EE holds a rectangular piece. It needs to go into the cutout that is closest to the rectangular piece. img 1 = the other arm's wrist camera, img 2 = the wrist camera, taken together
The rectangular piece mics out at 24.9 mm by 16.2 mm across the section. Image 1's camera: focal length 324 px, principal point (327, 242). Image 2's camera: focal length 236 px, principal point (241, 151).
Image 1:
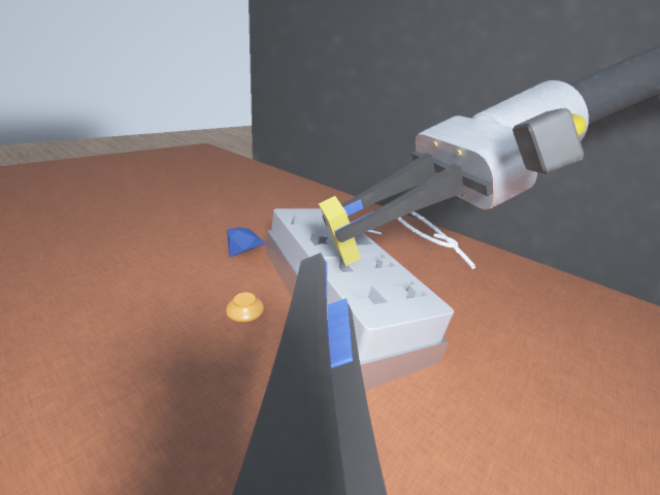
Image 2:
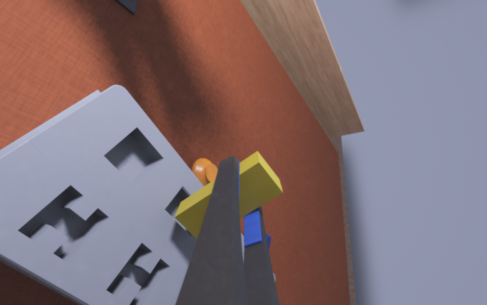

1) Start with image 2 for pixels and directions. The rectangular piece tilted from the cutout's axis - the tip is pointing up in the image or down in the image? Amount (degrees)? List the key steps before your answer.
Tip at (190, 221)
50 mm back along its center line: (250, 183)
If it were straight, that would be at (249, 229)
The difference has a component of 46.9 px up in the image
At about 1.75 px/mm, that's 46.9 / 1.75 = 26.8 mm
Its rear end leans asin(26.8 / 50) = 32° that way, so its tip points down in the image
Final answer: 32° down

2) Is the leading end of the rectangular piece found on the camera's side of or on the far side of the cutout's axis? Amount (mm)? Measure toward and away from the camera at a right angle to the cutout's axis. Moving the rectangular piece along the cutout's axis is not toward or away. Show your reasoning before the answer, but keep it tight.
Image 2: tip at (190, 221), cutout at (186, 211)
Image 1: tip at (348, 254), cutout at (339, 263)
Let g be the gap along the axis, d the offset away from image 2's camera, and s the offset downward in image 2
s ≈ 6.7 mm
In image 2 it looks 3.4 mm out along the axis: 0.63 g + 0.78 d - 0.02 s = 3.4
In image 1 it looks 6.7 mm across the axis (right is positive): -0.91 d + 0.4 s = 6.7
Solving: g = 11.1 mm, d = -4.4 mm
Final answer: 4.4 mm to the camera's side

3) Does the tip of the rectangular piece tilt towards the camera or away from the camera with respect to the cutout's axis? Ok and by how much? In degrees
11° towards
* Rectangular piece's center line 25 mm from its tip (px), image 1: (342, 237)
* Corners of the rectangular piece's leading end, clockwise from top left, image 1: (336, 249), (350, 242), (360, 258), (345, 266)
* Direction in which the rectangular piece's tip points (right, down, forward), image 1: [0.27, 0.64, 0.72]
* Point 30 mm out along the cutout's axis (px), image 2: (216, 213)
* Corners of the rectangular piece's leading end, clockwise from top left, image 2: (180, 202), (204, 225), (200, 242), (174, 217)
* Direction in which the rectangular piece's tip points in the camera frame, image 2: [-0.80, 0.55, 0.24]
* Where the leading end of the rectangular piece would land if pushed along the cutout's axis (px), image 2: (180, 220)
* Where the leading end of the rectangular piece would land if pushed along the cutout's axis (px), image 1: (346, 263)

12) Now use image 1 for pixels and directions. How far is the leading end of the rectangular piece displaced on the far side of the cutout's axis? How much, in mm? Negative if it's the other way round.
4.4

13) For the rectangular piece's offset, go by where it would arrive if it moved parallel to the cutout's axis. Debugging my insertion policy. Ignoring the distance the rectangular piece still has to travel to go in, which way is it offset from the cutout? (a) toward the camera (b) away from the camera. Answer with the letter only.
b
